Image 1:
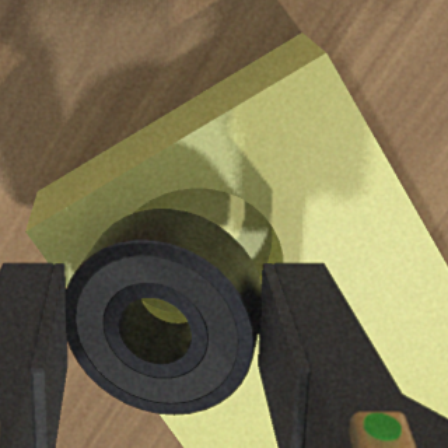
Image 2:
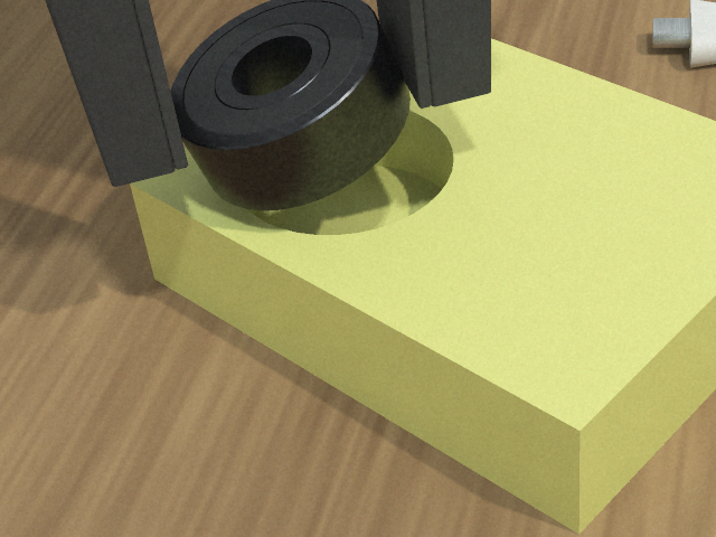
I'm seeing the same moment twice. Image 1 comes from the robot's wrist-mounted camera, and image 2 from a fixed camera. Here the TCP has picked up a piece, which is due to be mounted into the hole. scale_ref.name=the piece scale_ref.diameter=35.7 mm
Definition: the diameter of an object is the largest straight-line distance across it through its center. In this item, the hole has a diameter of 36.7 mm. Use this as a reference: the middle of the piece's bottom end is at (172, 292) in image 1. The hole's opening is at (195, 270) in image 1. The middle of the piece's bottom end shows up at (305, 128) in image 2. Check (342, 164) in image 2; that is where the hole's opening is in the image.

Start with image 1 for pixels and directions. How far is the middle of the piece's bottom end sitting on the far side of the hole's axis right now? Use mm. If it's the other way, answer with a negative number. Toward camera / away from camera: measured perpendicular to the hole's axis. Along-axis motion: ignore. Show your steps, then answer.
Image 1: leading end at (172, 292), hole at (195, 270)
Image 2: leading end at (305, 128), hole at (342, 164)
Let g be the gap along the axis, d the offset away from image 1's camera, and s the offset to the right in image 1
s ≈ -5.2 mm
In image 1 it looks 3.4 mm out along the axis: 0.48 g + 0.88 d + 0.03 s = 3.4
In image 2 it looks 6.6 mm out along the axis: 0.81 g - 0.56 d + 0.18 s = 6.6
Solving: g = 8.8 mm, d = -0.8 mm
Answer: -0.8

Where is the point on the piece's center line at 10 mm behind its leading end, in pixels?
(159, 320)

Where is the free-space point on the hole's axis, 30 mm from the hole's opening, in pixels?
(210, 356)

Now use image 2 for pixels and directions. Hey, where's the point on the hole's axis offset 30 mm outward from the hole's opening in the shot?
(321, 5)

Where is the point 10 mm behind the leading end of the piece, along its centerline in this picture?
(281, 82)

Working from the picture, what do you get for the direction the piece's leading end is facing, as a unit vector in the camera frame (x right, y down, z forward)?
[0.36, 0.64, 0.68]

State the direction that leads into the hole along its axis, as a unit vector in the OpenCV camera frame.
[0.10, 0.76, 0.65]

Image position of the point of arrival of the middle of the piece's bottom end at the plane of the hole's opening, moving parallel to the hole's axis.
(312, 172)

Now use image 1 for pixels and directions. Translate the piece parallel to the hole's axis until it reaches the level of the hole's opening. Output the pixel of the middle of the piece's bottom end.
(170, 270)

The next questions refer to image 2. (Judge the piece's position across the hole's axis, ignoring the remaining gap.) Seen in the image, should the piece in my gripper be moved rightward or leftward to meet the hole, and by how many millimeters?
Rightward, 5.2 mm

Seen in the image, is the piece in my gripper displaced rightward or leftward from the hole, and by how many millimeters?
Leftward, 5.2 mm
